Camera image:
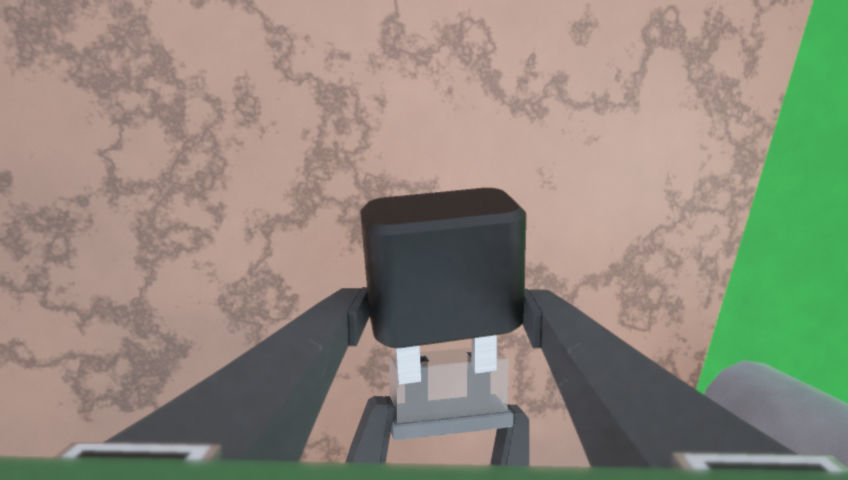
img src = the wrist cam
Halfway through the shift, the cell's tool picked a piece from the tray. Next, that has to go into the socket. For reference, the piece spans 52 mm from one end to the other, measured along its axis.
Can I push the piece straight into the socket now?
Not yet. Tilt the piece's tail end 13° away from the camera, pivoting on its tip. Turn it 3° counterclockwise, as seen from its tail end. Move the piece 30 mm away from the camera. Then guide it straight in.
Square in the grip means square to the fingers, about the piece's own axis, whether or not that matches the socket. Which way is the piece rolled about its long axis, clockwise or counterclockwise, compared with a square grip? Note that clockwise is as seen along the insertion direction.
counterclockwise
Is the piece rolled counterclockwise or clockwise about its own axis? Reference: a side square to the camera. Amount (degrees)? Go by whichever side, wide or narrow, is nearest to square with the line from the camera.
counterclockwise, 11°
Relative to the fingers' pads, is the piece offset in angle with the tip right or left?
right
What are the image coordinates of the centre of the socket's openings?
[448, 356]
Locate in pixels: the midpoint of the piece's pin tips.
[446, 374]
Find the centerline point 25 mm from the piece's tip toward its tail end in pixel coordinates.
[444, 297]
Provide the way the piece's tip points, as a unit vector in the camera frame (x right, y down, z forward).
[0.04, 0.92, 0.38]
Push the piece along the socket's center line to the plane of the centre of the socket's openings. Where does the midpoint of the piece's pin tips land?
[446, 393]
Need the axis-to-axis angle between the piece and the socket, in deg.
14°
